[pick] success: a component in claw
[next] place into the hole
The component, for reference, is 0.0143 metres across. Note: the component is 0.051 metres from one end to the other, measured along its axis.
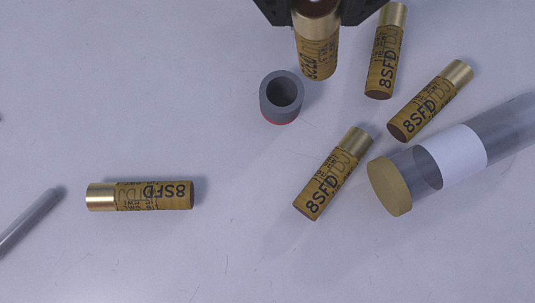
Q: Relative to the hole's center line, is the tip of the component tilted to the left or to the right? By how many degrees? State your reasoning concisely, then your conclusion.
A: Tip at (318,63)
30 mm back along its center line: (316,27)
If it were straight, that would be at (329,26)
The difference has a component of 12.0 px to the left
At about 3.19 px/mm, that's 12.0 / 3.19 = 3.8 mm
Its tail end leans asin(3.8 / 30) = 7° that way, so its tip points to the right
So: Right, 7°
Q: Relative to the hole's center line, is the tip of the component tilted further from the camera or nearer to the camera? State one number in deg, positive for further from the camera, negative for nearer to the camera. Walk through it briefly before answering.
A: Tip at (318,63)
30 mm back along its center line: (316,27)
If it were straight, that would be at (329,26)
The difference has a component of 2.9 px nearer to the camera
At about 2.95 px/mm, that's 2.9 / 2.95 = 1.0 mm
Its tail end leans asin(1.0 / 30) = 2° that way, so its tip points further from the camera
So: 2
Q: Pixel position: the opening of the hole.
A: (281,91)
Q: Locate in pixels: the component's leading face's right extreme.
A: (336,66)
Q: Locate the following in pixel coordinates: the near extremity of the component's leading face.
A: (314,81)
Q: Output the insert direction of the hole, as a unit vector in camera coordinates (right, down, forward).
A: [0.00, 0.19, 0.98]
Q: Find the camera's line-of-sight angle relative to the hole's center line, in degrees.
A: 19°
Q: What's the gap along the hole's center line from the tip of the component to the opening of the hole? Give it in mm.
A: 45.3 mm
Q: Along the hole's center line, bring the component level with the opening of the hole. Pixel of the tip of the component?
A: (307,99)
